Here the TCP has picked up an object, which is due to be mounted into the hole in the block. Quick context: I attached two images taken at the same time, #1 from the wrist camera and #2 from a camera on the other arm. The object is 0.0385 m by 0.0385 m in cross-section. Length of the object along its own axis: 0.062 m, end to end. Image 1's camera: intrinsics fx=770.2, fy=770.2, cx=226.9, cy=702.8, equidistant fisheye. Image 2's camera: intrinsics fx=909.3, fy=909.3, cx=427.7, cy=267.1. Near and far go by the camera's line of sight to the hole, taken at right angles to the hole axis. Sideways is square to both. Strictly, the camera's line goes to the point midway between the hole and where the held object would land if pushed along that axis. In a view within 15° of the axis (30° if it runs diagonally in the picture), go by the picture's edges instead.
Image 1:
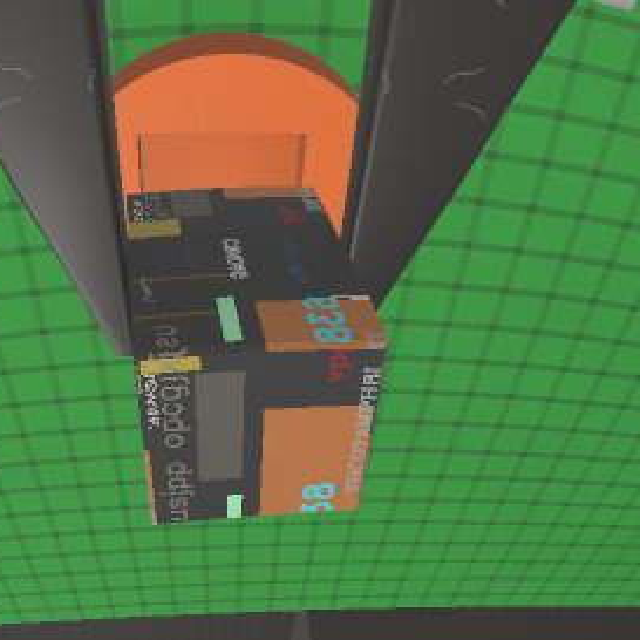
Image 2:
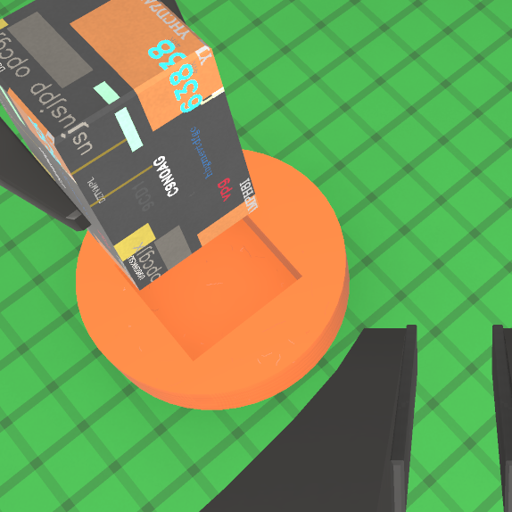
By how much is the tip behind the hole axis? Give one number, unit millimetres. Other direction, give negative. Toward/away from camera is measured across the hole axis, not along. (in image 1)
-5.8
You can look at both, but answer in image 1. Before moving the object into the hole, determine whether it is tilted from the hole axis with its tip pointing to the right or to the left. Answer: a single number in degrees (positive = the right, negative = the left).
-4
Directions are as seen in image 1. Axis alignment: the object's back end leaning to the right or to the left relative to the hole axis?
Right
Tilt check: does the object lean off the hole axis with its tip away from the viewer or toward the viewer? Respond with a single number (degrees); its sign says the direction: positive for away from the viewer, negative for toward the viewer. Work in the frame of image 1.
6
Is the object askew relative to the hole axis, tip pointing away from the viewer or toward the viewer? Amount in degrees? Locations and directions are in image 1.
6° away
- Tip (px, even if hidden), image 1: [220, 262]
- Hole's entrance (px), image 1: [221, 199]
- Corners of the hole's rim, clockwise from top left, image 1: [136, 134], [307, 133], [294, 261], [145, 263]
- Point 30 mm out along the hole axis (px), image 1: [226, 260]
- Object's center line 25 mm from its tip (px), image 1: [233, 320]
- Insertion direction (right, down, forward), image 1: [-0.05, -0.92, 0.38]
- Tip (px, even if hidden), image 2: [161, 205]
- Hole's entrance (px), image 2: [208, 270]
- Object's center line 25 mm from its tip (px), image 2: [134, 149]
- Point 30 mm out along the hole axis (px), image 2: [186, 229]
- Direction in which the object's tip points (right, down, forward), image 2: [0.01, 0.50, 0.87]
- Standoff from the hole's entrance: 39.0 mm
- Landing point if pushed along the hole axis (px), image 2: [192, 261]
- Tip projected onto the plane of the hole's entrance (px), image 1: [214, 182]
